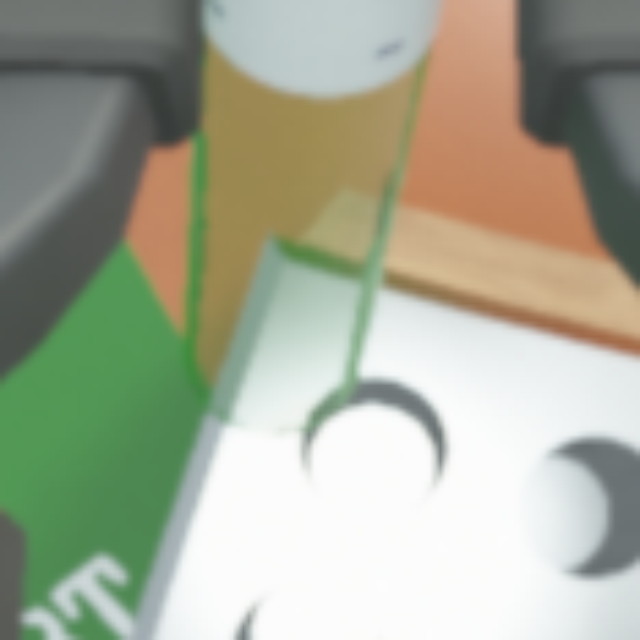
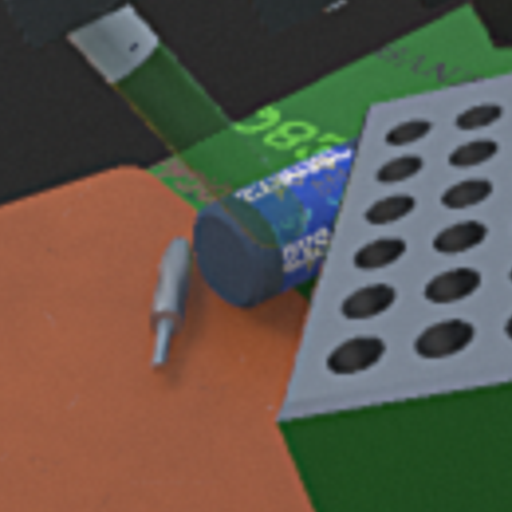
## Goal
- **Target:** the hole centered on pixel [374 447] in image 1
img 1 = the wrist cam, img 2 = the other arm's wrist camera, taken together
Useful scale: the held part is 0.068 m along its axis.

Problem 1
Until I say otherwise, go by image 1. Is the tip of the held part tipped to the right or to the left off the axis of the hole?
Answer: left
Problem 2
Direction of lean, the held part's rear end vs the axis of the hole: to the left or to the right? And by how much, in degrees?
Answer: right, 5°
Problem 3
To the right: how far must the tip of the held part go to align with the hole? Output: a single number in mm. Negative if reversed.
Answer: +5.3
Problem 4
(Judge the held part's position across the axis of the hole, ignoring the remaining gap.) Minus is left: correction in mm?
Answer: 5.3 mm
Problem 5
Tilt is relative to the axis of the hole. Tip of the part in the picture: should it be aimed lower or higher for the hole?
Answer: higher
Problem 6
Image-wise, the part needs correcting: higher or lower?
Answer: Lower
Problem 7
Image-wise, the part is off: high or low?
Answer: High
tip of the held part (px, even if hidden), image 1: (268, 384)
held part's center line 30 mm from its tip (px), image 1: (312, 53)
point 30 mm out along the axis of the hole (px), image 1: (379, 417)
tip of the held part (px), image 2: (293, 238)
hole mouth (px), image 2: (355, 354)
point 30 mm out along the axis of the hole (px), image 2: (289, 184)
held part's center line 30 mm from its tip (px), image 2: (152, 81)
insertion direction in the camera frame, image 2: [0.32, 0.87, 0.37]
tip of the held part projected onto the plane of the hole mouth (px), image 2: (348, 378)
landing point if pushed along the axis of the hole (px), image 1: (286, 416)
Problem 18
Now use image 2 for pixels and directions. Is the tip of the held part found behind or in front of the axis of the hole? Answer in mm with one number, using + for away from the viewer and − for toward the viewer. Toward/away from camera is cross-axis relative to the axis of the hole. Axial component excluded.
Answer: -5.2
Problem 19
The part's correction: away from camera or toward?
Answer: Away from the camera.
